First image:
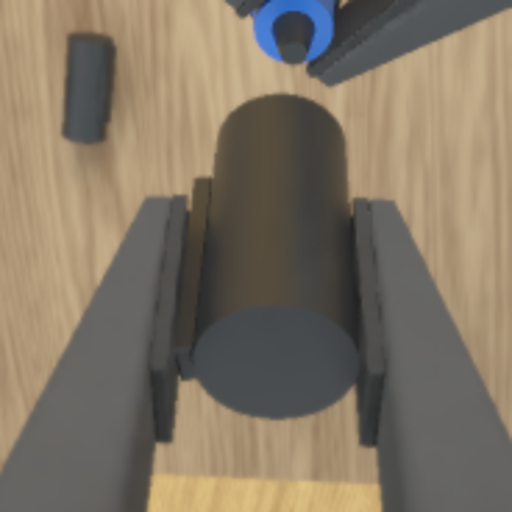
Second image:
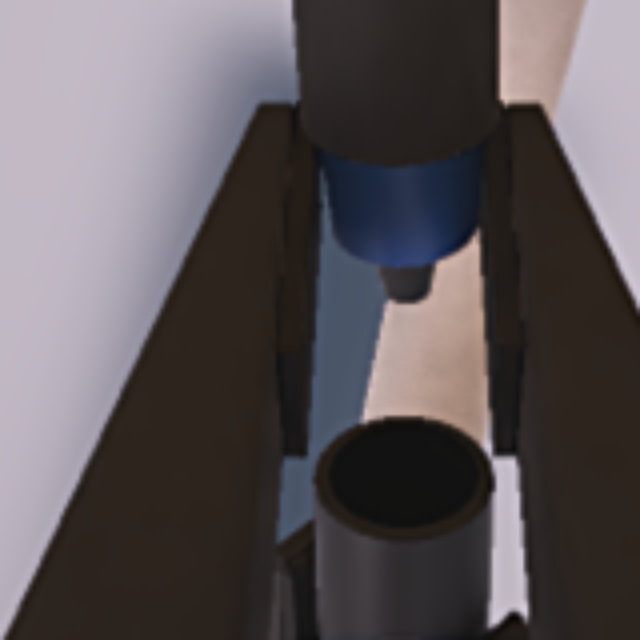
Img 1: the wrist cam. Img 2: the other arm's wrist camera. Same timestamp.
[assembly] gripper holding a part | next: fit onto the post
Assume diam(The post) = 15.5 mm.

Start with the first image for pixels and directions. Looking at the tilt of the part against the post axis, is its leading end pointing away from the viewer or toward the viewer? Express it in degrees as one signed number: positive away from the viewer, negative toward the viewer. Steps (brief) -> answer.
Leading end at (281,147)
30 mm back along its center line: (277,282)
If it were straight, that would be at (280,288)
The difference has a component of 6.1 px toward the viewer
At about 5.46 px/mm, that's 6.1 / 5.46 = 1.1 mm
Its tail end leans asin(1.1 / 30) = 2° that way, so its leading end points away from the viewer
So: 2
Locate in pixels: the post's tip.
(293,54)
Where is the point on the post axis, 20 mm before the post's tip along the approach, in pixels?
(294,123)
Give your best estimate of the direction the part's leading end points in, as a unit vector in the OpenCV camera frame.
[0.03, -0.63, 0.78]
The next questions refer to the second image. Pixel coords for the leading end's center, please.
(403,473)
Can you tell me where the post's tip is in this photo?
(407,290)
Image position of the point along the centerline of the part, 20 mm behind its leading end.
(404,606)
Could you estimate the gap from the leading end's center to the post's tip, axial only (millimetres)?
25.7 mm
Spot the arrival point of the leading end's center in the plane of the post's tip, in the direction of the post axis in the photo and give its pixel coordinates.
(394,280)
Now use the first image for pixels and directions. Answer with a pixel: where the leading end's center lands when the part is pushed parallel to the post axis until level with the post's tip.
(281,55)
